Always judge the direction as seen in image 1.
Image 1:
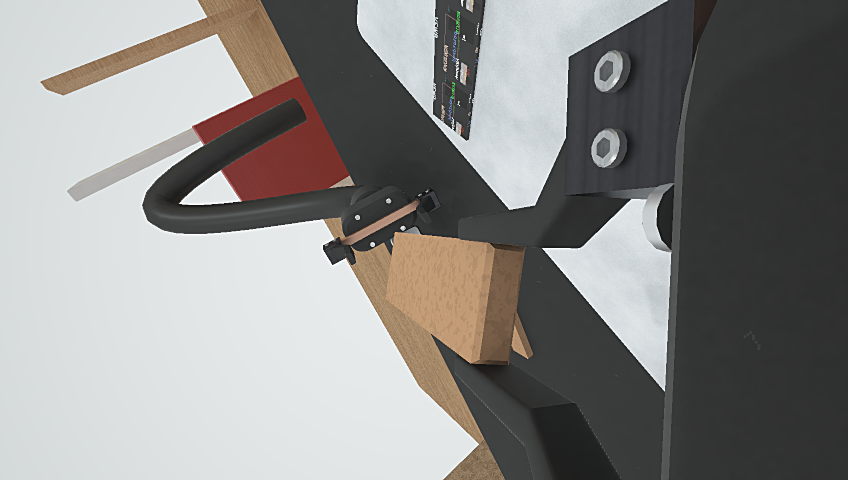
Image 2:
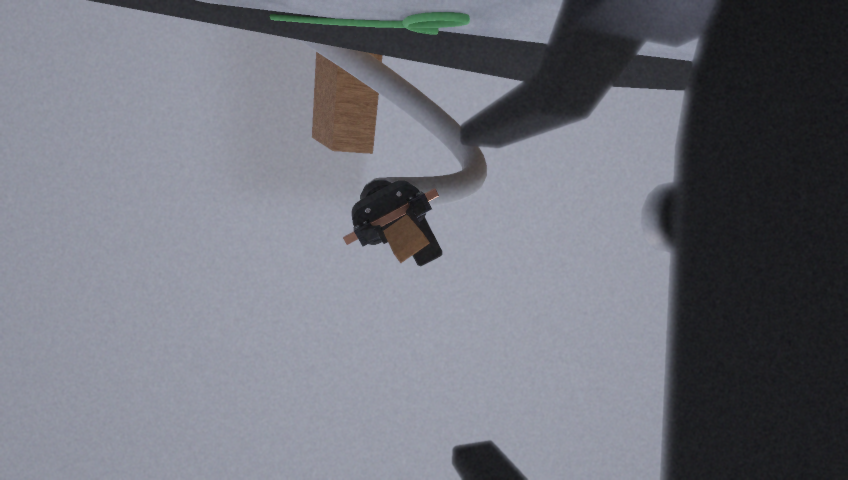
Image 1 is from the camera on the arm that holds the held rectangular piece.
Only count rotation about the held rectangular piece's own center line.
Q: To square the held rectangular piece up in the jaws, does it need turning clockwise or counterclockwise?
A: counterclockwise

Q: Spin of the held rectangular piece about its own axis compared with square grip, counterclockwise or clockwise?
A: clockwise
